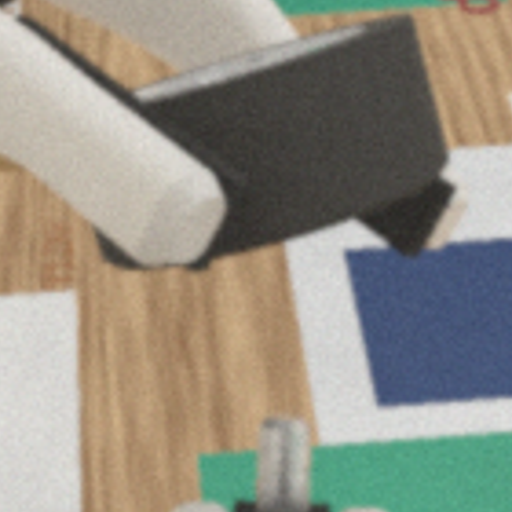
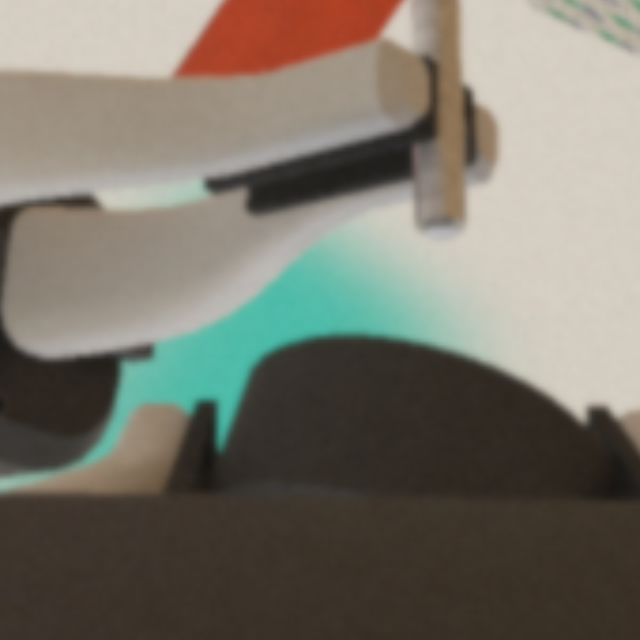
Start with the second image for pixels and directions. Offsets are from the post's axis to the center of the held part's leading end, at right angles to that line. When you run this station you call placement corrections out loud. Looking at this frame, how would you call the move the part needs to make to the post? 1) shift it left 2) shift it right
2

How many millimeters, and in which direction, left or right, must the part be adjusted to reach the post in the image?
1.8 mm, right

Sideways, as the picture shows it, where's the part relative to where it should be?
Too far left

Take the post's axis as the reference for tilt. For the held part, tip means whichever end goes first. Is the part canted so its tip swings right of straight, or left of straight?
Right

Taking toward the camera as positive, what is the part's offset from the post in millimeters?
1.1 mm

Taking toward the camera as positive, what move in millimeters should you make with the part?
-1.1 mm

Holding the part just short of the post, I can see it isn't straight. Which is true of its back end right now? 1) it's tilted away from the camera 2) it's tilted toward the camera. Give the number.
2

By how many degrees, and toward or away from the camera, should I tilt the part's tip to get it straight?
12 degrees, toward the camera.
